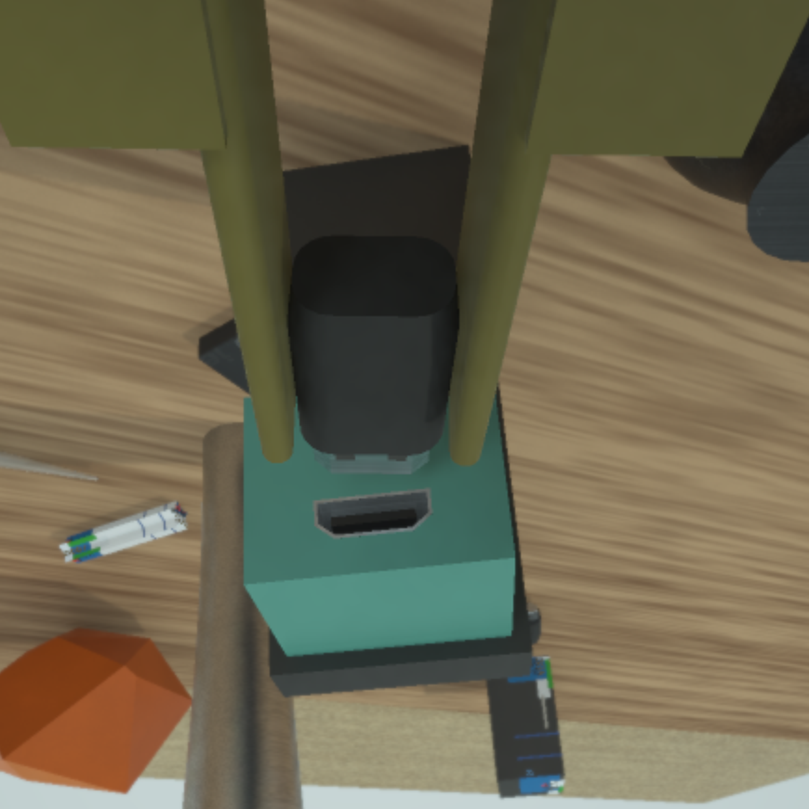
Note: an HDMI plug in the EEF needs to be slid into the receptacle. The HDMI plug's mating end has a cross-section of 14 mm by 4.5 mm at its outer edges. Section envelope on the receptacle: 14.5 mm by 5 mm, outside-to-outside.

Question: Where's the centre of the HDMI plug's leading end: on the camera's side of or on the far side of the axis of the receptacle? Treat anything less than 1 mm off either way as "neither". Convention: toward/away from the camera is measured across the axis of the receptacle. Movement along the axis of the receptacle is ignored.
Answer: Far side

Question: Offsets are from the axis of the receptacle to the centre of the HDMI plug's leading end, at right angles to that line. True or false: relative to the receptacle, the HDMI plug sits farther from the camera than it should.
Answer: True

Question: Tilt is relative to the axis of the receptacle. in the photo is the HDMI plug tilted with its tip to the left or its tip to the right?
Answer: left

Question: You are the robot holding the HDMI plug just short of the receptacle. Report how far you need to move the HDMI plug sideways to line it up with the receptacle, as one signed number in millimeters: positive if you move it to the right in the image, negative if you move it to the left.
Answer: -1 mm

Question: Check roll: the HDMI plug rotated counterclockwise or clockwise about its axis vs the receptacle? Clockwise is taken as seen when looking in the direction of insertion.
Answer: Clockwise

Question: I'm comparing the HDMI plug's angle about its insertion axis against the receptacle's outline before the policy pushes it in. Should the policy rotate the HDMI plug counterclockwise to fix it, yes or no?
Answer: Yes.

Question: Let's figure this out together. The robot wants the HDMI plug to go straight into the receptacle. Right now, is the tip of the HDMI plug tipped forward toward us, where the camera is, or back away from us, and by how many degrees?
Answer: Back away from us, 4 degrees.

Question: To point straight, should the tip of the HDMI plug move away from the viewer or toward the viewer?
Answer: toward

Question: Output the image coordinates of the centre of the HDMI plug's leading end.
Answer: (371,458)

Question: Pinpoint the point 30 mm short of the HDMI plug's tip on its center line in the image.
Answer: (373,300)

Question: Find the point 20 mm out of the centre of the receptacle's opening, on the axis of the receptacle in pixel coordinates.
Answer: (351,428)

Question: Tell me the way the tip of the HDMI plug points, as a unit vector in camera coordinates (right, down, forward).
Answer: [0.00, 0.33, 0.94]

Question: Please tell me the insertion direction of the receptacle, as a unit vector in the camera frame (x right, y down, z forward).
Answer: [0.12, 0.37, 0.92]

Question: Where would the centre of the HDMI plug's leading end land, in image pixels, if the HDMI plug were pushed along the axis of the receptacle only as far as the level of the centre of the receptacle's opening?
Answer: (378,489)

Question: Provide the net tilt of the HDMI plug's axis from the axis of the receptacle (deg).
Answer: 8°
